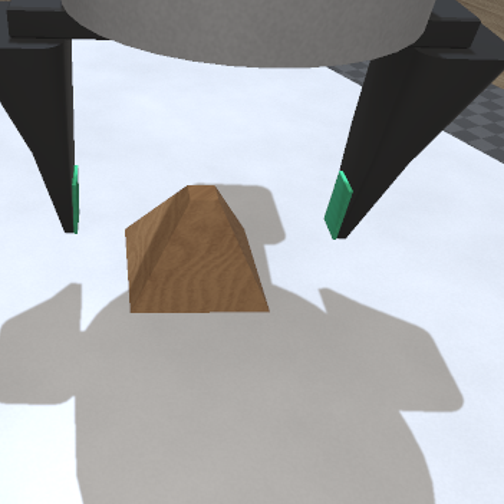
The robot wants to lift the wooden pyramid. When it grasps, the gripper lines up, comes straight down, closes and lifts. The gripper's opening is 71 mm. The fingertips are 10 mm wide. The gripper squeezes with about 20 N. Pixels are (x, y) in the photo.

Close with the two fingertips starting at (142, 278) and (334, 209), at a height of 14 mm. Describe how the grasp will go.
It slips out of the fingers as they lift.
